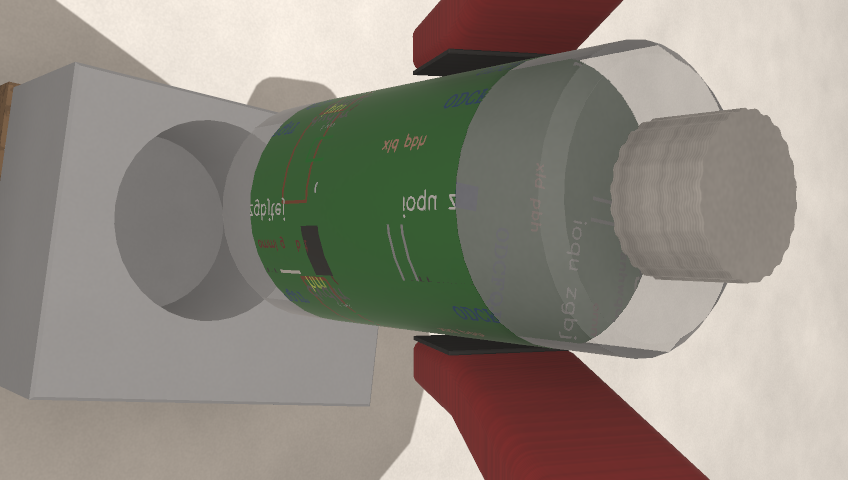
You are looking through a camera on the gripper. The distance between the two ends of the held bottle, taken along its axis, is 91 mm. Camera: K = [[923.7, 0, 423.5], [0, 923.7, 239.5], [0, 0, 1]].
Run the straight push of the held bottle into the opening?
Yes. It's lined up and straight, so slide it straight in.
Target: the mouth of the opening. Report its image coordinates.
x=213, y=220
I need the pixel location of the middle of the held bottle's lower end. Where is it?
x=312, y=211
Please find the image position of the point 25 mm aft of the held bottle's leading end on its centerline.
x=393, y=208
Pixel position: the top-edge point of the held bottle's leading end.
x=310, y=117
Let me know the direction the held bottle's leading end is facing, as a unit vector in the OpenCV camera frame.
[-0.63, 0.00, 0.77]
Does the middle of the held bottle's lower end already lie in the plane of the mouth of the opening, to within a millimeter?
no
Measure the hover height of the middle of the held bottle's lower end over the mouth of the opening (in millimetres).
41.3
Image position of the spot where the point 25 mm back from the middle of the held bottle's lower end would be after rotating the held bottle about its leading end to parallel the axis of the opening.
x=393, y=208
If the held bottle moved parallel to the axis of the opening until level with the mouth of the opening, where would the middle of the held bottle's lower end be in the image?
x=212, y=214
